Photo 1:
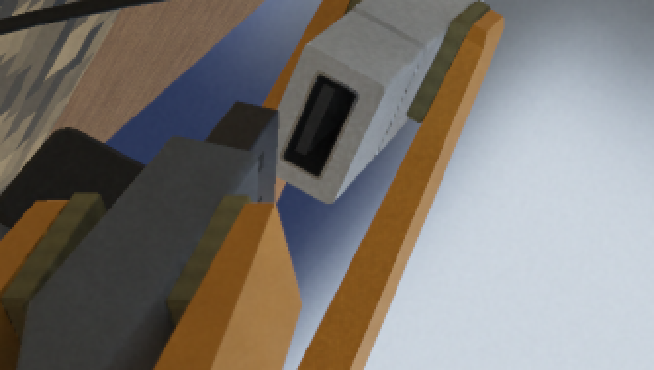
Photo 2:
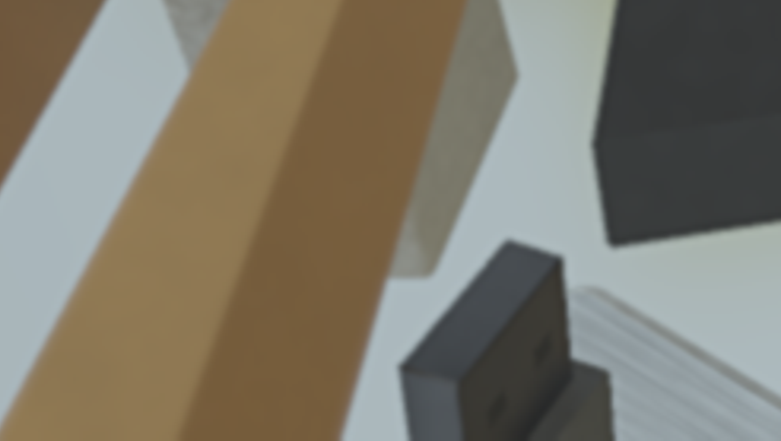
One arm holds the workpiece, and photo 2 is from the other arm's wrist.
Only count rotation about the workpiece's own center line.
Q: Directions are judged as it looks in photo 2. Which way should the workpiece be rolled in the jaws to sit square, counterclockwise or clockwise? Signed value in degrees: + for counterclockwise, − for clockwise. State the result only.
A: -12.8
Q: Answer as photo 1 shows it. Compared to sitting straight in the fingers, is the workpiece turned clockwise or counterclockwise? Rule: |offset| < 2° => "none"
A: Clockwise
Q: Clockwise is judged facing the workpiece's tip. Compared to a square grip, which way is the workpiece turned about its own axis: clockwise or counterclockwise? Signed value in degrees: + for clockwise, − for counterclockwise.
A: -12.8
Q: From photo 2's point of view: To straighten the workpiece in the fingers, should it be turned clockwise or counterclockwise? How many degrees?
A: Clockwise, 12.8°
